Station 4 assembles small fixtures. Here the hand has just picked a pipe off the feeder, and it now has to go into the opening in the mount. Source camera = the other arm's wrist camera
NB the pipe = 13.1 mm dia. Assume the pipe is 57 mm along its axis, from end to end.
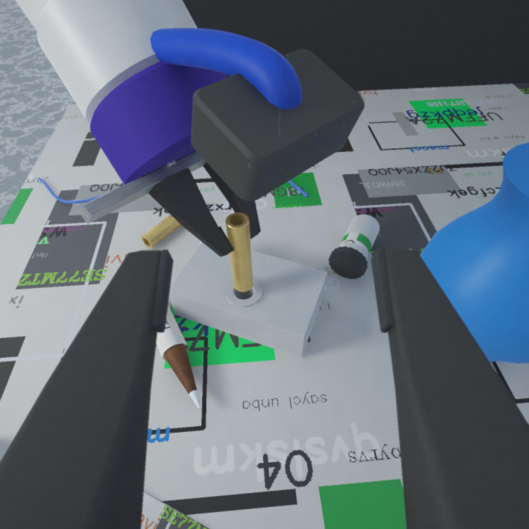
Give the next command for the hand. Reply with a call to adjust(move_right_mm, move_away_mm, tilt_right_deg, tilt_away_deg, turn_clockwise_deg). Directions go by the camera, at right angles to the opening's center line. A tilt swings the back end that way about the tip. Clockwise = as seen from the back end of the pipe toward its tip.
adjust(0.0, 0.0, 0, 0, 0)
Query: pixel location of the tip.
(243, 284)
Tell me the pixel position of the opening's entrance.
(244, 290)
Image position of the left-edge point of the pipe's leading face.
(233, 284)
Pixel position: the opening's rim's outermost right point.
(253, 290)
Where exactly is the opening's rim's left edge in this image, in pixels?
(234, 291)
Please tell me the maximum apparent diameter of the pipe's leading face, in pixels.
20 px
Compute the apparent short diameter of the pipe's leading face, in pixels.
15 px
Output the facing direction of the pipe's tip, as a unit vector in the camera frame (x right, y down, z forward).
[0.02, 0.66, 0.75]
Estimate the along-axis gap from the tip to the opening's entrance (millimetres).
7.4 mm
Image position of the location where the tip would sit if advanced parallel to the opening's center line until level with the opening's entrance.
(244, 290)
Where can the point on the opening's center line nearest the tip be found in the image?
(243, 284)
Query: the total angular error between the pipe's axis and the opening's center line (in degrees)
1°
